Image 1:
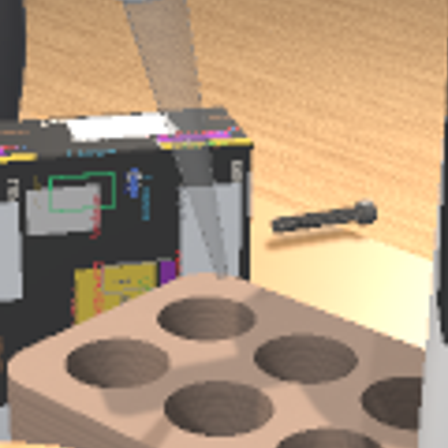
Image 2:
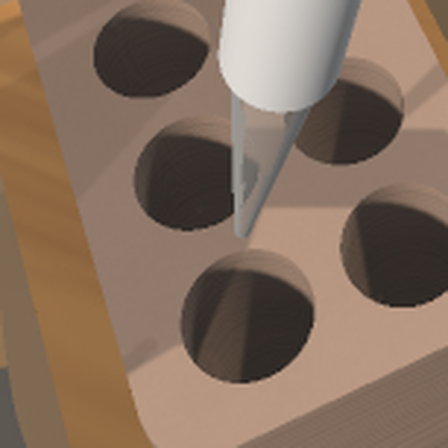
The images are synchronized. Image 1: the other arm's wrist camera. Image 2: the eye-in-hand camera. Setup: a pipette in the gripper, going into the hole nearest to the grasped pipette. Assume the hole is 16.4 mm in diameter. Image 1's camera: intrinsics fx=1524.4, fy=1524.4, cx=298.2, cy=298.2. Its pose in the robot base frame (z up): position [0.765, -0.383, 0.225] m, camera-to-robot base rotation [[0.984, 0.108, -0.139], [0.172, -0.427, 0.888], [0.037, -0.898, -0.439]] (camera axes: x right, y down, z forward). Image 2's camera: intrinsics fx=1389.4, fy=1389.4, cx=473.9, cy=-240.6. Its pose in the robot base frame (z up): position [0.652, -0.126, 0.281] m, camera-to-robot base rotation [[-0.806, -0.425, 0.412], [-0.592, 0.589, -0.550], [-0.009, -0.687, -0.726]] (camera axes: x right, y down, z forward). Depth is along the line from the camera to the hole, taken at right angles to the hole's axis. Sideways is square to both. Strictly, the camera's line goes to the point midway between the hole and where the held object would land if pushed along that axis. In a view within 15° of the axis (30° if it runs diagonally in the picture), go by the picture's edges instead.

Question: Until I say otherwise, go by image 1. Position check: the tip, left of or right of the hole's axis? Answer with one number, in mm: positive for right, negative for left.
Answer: +2.5
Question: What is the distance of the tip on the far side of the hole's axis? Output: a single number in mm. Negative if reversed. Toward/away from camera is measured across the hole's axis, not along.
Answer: -5.5
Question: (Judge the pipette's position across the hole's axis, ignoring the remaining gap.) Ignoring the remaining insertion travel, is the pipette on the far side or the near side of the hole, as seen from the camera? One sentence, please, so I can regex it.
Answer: It is on the near side.
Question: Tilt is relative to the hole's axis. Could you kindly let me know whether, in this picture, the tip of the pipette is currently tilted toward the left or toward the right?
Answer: The tip is tilted toward the right.
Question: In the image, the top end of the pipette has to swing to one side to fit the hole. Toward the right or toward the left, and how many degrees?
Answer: Toward the right, 13.3°
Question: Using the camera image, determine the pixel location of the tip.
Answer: x=222, y=276
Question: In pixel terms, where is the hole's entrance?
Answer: x=206, y=318
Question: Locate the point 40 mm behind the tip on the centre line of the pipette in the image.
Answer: x=164, y=38
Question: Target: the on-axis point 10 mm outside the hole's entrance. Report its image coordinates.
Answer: x=207, y=263
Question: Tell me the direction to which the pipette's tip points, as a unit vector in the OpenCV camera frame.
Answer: [0.19, 0.88, 0.44]
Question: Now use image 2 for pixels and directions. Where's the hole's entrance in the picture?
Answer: x=248, y=314
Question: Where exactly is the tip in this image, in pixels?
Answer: x=242, y=230
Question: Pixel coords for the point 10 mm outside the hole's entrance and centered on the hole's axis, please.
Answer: x=237, y=280
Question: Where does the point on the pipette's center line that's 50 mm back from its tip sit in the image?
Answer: x=283, y=44
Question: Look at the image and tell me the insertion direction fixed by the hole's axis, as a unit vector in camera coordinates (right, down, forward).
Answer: [0.01, 0.69, 0.73]
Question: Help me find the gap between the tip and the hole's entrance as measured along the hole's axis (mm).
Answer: 10.1 mm
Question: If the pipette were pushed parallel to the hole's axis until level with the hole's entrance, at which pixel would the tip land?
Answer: x=253, y=266
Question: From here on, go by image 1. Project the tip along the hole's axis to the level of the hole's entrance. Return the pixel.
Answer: x=221, y=333
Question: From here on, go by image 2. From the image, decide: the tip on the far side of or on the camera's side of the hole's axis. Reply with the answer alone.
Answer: far side
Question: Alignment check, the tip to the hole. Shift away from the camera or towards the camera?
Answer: towards
